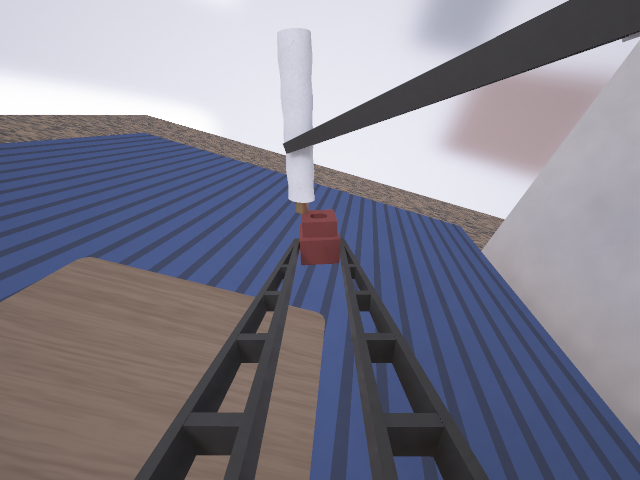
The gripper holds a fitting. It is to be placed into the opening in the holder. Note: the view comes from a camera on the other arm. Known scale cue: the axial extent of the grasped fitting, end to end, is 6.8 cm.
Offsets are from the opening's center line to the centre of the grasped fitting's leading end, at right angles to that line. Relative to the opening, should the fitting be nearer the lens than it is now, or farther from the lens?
Nearer

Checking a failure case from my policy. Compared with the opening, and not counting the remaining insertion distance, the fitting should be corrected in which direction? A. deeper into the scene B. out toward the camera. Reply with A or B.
B

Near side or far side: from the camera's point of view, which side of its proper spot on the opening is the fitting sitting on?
Far side

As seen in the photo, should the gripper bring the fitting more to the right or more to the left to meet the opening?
It should bring it more to the right.

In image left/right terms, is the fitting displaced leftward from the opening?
Yes

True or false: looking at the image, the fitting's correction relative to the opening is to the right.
True

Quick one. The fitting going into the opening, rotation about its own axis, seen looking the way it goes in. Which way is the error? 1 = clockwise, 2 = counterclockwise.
1
